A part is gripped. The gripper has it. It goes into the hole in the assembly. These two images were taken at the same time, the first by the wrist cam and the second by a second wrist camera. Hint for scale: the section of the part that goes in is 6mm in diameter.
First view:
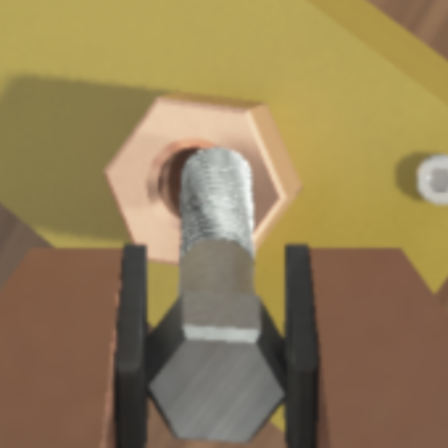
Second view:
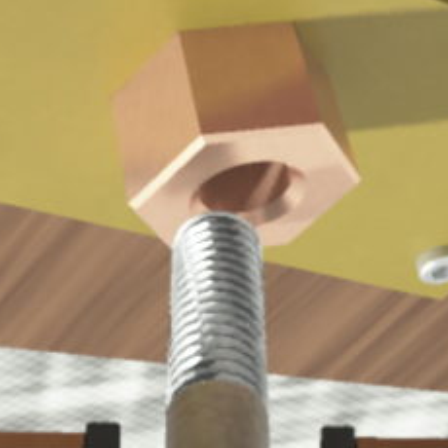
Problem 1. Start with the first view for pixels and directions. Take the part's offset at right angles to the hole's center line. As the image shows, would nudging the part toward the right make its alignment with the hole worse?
Yes
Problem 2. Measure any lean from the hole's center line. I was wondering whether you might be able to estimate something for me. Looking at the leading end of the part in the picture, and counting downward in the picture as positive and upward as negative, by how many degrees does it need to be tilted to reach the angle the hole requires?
+23°
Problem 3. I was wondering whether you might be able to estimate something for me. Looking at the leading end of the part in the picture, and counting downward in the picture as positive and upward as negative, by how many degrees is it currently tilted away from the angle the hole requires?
-23°
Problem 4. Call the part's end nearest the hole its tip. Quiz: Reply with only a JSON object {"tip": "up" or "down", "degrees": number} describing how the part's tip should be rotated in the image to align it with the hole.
{"tip": "down", "degrees": 23}
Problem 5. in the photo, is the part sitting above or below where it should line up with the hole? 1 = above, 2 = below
1
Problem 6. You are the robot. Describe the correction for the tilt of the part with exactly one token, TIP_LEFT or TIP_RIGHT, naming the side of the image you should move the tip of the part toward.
TIP_RIGHT
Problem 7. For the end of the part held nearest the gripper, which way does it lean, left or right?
right
